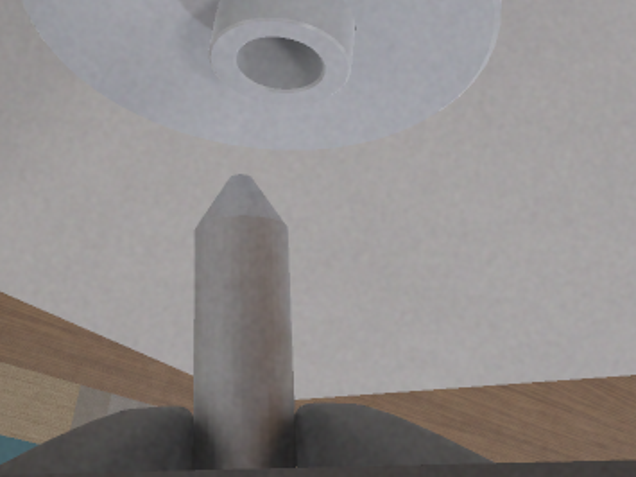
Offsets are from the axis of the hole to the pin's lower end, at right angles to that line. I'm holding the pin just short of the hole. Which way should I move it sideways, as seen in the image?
Right.
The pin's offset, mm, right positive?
-3 mm
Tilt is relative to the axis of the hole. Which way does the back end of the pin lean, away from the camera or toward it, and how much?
Away from the camera, 6 degrees.
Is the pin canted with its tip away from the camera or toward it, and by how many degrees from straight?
Tip toward the camera, 6°
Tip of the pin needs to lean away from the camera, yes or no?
Yes
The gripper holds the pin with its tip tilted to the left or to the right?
The tip is tilted to the left.
